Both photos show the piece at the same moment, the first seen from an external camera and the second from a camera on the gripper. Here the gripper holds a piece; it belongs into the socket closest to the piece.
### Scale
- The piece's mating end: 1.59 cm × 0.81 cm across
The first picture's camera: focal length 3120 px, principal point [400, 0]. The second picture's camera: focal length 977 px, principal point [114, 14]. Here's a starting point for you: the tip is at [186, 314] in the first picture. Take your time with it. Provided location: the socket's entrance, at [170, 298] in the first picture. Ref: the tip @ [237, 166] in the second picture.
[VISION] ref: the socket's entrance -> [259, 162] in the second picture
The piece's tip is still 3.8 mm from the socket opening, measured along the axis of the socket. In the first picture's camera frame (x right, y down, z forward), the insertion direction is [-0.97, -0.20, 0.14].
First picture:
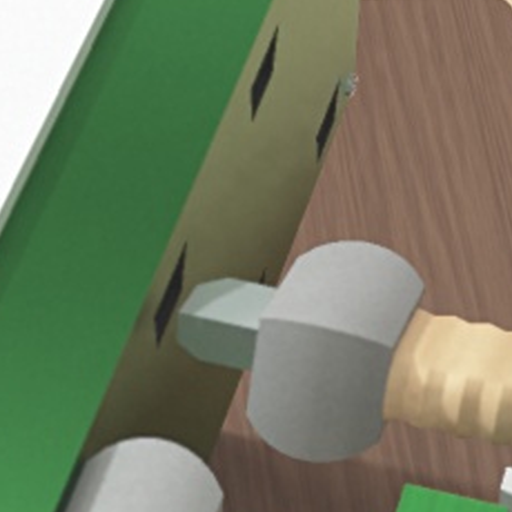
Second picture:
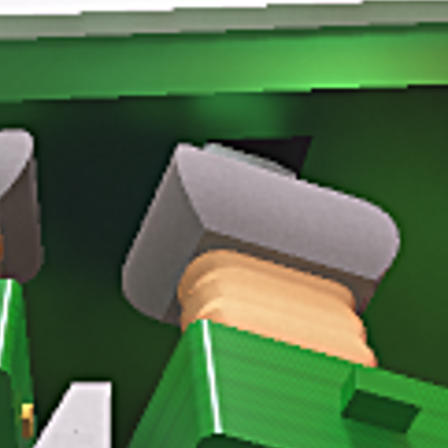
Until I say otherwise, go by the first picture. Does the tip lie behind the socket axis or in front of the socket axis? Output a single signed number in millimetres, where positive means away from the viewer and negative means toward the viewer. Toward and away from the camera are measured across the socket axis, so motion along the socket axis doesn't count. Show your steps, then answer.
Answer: The first picture: tip at [186, 314], socket at [170, 298]
The second picture: tip at [237, 166], socket at [259, 162]
Let g be the gap along the axis, d the offset away from the first picture's camera, and s the offset downward in the first picture
s ≈ 1.9 mm
In the first picture it looks 2.9 mm out along the axis: 0.98 g + 0.19 d = 2.9
In the second picture it looks -0.2 mm out along the axis: 0.54 g + 0.74 d + 0.4 s = -0.2
Solving: g = 3.7 mm, d = -4.0 mm
Answer: -4.0

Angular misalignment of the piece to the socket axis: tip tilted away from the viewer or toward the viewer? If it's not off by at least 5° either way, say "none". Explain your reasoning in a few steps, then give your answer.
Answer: If it were straight, the piece would be seen about 79° from end-on
It's seen about 79° from end-on
Its rear end leans 79 - 79 = 0°
Answer: none

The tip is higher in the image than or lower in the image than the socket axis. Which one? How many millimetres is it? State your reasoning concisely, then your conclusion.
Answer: Tip at [186, 314], socket at [170, 298]
Gap along the axis ≈ 3.8 mm
Pushed straight in, it lands at [162, 309]
Its miss has a component of 12.1 px toward the bottom of the picture
Scale that way ≈ 6.43 px/mm
Offset = 12.1 / 6.43 = 1.9 mm
Answer: Lower, 1.9 mm

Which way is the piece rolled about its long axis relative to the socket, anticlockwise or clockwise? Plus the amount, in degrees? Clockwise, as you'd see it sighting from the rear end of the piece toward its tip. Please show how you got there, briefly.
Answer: Across its tip, its midline runs from [183, 330] to [188, 298]
Matched to the socket, that would run from [185, 327] to [186, 302]
So it's rolled about 22° clockwise
Answer: Clockwise, 22°

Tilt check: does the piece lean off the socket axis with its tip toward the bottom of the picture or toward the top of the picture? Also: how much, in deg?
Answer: 0°
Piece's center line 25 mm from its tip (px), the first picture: [341, 349]
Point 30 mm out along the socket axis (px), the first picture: [354, 340]
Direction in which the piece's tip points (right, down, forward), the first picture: [-0.97, -0.20, 0.15]
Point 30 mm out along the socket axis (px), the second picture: [288, 272]
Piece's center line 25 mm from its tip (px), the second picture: [257, 257]
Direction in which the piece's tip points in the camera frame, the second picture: [0.00, -0.38, 0.92]
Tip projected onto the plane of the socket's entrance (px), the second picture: [234, 154]
